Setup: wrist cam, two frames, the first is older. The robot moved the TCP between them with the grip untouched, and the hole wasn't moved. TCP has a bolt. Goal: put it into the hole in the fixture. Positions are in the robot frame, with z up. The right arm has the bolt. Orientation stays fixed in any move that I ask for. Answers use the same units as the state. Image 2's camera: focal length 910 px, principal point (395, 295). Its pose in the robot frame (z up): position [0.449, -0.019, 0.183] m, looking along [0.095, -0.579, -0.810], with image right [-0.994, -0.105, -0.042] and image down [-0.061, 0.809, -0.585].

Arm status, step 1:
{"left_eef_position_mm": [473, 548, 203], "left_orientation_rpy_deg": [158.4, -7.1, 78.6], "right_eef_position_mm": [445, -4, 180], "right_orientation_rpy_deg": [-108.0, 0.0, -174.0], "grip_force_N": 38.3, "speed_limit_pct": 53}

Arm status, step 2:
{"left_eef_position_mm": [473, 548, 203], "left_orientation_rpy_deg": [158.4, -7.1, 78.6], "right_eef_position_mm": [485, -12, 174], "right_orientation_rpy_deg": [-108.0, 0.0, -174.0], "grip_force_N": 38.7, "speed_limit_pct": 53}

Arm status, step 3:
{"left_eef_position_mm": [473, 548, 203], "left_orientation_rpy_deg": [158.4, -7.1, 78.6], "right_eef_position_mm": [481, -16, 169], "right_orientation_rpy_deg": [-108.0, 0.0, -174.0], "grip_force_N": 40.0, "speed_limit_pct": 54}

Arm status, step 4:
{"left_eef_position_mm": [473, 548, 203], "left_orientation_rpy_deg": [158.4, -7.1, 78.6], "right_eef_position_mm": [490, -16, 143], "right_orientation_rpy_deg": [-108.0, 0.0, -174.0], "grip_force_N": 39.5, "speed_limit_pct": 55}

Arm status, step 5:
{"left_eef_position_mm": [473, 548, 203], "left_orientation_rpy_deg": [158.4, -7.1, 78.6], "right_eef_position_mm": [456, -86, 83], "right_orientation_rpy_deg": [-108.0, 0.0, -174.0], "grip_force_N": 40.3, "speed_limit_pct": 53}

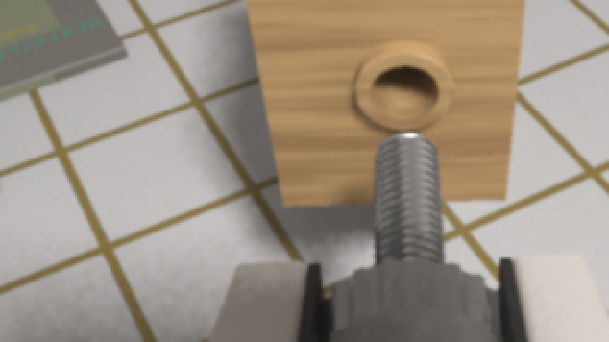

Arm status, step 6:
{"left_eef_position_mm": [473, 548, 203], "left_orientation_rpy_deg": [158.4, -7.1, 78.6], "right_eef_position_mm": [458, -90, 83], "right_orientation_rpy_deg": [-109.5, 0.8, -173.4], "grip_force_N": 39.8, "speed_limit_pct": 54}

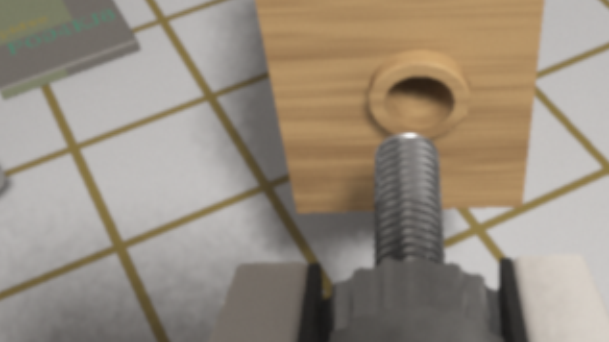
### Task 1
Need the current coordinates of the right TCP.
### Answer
[458, -90, 83]
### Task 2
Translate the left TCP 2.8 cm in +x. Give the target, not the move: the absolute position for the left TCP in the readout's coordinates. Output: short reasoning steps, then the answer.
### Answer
Now at [473, 548, 203]
Move by [28, 0, 0]
x: 473 + 28 = 501
y: 548 + 0 = 548
z: 203 + 0 = 203
So: [501, 548, 203]
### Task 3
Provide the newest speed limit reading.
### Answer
54%
